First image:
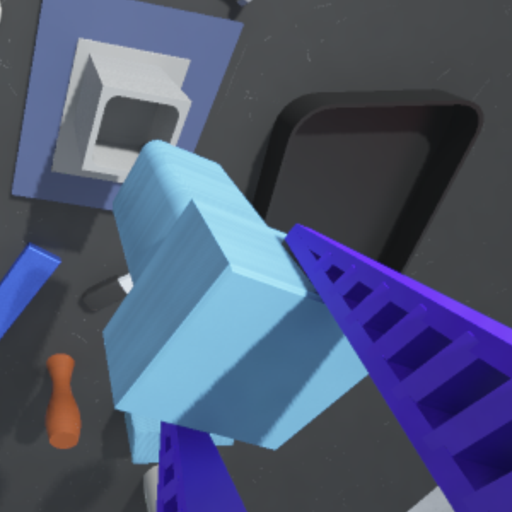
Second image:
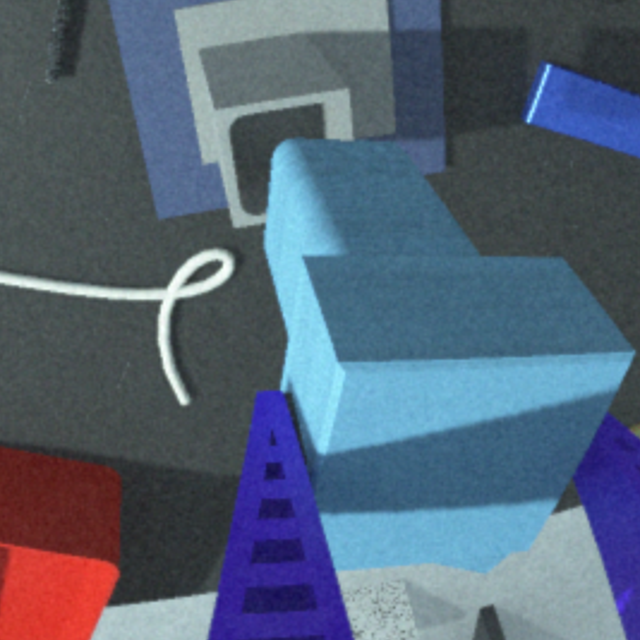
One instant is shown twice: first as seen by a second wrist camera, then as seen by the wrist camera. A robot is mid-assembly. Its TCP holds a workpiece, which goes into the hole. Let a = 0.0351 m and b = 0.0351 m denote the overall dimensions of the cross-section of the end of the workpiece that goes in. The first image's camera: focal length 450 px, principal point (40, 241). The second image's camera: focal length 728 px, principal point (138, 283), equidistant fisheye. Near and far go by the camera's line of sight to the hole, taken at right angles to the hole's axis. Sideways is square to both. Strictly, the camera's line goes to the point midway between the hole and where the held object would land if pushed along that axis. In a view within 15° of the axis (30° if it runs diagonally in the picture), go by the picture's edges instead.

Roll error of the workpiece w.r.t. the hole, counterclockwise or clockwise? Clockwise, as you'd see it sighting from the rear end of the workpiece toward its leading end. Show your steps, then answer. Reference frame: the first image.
Across its leading end, its midline runs from (144, 224) to (189, 152)
Matched to the hole, that would run from (152, 226) to (181, 149)
So it's rolled about 12° clockwise
Answer: clockwise

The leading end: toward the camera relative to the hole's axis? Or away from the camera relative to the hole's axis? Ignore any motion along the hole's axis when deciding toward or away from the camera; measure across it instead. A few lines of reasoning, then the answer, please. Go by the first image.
The first image: leading end at (165, 190), hole at (134, 137)
The second image: leading end at (334, 202), hole at (290, 160)
Let g be the gap along the axis, d the offset away from the first image's camera, and s the offset to the right in the first image
s ≈ 2.2 mm
In the first image it looks 24.6 mm out along the axis: 0.4 g + 0.91 d - 0.01 s = 24.6
In the second image it looks 14.4 mm out along the axis: 0.45 g - 0.38 d - 0.81 s = 14.4
Solving: g = 42.9 mm, d = 8.2 mm
Answer: away

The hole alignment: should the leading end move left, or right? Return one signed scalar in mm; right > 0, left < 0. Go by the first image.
-2.2
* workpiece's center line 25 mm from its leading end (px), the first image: (182, 222)
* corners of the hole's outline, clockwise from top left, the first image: (108, 93), (183, 107), (158, 176), (89, 164)
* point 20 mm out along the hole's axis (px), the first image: (142, 154)
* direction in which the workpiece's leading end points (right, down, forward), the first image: [0.00, -0.56, 0.83]
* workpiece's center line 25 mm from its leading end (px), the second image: (359, 253)
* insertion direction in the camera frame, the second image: [0.00, -0.56, 0.83]
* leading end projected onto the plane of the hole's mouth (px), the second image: (302, 138)
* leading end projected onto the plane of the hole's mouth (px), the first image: (145, 148)

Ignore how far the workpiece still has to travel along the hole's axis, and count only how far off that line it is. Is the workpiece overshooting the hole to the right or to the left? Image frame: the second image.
right

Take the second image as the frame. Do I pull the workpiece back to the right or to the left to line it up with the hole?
left
